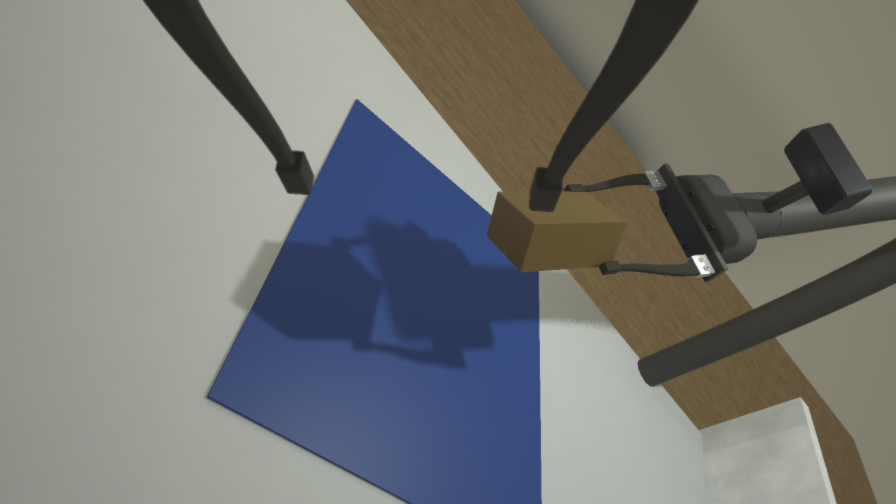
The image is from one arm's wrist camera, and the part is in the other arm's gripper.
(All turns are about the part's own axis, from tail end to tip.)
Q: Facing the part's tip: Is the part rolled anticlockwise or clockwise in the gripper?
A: anticlockwise
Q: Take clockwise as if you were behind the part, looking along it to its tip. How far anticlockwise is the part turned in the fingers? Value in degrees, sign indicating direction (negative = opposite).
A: -29.7
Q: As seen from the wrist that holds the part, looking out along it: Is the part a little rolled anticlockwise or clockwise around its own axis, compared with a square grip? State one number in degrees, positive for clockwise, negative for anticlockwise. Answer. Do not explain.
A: 29.7
